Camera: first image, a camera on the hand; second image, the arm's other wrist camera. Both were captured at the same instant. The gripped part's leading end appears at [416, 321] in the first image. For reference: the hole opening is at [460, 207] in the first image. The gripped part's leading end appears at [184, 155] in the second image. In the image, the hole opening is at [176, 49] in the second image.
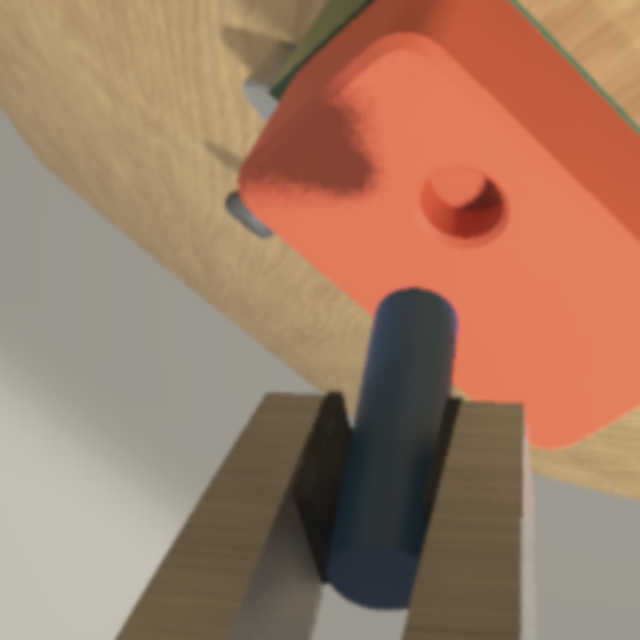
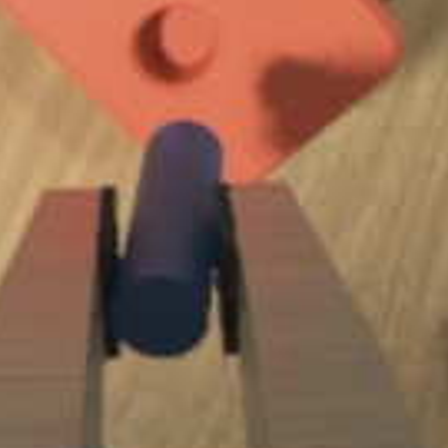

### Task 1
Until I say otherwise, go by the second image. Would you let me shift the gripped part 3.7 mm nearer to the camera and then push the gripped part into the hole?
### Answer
No. Tilt the gripped part's tail end 5° to the right, pivoting on its tip. Then make that move, and push it straight in.
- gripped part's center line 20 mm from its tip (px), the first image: [400, 427]
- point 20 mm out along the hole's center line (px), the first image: [437, 286]
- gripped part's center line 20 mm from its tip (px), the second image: [174, 222]
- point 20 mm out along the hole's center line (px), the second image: [179, 97]
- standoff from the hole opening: 32.3 mm
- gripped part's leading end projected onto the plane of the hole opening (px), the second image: [178, 70]
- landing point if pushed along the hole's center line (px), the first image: [456, 187]
